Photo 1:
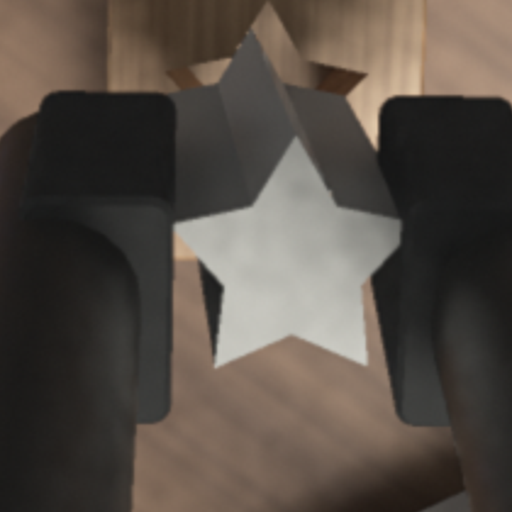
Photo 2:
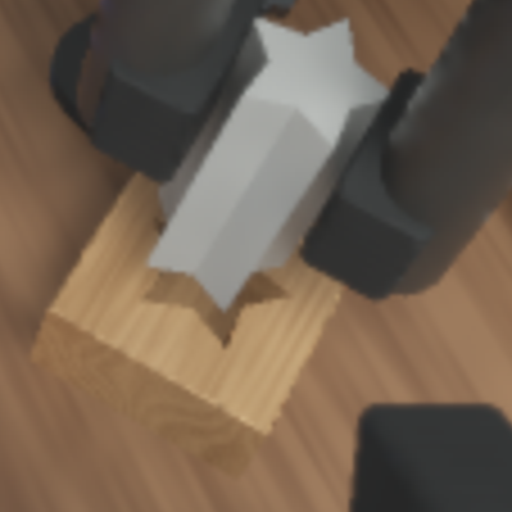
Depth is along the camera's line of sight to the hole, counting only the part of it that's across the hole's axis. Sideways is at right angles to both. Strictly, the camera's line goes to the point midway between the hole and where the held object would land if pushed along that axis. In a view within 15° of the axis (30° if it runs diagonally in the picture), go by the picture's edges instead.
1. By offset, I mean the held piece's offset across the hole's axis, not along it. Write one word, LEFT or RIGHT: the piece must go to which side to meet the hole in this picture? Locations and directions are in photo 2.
RIGHT
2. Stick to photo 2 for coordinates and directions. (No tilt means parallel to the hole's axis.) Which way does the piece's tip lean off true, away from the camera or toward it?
Toward
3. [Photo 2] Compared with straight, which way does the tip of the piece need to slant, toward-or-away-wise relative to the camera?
Away from the camera
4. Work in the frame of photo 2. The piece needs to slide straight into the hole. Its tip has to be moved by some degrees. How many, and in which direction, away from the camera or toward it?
2.6 degrees, away from the camera.
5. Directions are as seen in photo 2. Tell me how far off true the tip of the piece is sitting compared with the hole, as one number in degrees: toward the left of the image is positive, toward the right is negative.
2.8°
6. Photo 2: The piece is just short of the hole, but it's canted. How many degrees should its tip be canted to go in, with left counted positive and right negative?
-2.8°
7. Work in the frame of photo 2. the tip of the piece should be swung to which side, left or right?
right
